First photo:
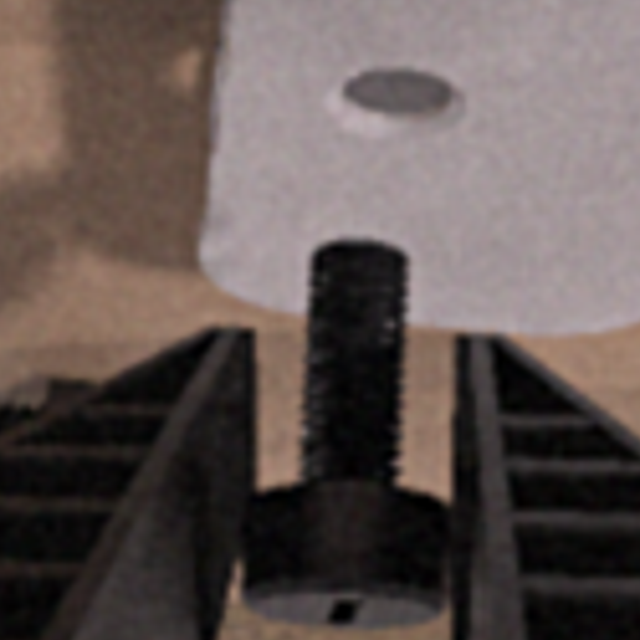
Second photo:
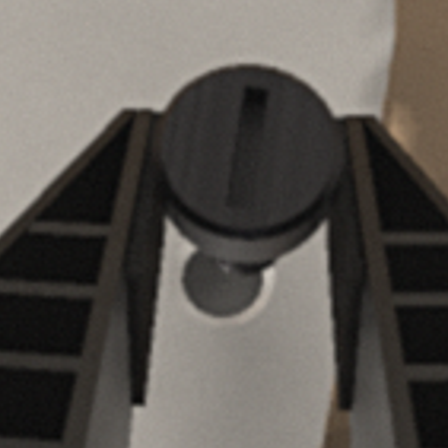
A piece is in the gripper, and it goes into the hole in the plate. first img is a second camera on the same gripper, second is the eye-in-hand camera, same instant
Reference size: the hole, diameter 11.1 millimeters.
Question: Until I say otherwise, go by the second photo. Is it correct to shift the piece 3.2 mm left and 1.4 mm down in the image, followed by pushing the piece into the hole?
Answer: Yes. It's already straight, so go ahead.
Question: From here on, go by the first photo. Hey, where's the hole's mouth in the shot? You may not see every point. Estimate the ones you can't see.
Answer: (396, 105)
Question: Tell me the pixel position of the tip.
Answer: (359, 256)
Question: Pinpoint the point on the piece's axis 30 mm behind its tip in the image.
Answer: (346, 563)
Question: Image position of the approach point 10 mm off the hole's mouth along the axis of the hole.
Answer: (393, 195)
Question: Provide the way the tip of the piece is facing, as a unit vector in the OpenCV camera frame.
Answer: [0.03, -0.94, 0.34]
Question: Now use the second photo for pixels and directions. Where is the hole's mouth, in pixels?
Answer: (222, 276)
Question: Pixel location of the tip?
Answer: (245, 239)
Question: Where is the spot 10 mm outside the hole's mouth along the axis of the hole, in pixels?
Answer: (220, 260)
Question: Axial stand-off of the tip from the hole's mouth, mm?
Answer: 15.9 mm
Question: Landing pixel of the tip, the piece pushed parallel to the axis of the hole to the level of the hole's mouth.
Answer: (245, 267)
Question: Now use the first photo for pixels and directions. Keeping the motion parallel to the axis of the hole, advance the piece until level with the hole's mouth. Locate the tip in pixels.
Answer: (364, 112)
